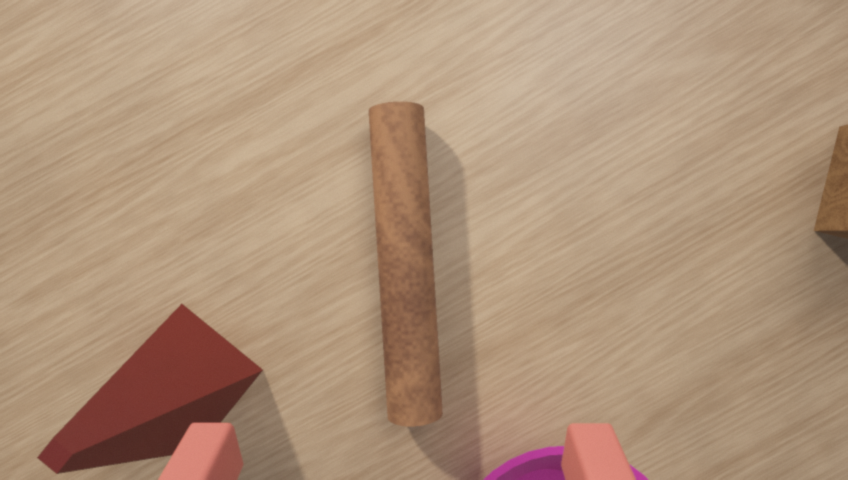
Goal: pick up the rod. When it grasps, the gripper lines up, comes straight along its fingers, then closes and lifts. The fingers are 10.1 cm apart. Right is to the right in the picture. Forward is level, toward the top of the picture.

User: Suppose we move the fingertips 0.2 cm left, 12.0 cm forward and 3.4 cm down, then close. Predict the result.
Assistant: The fingers miss it, and close on air.
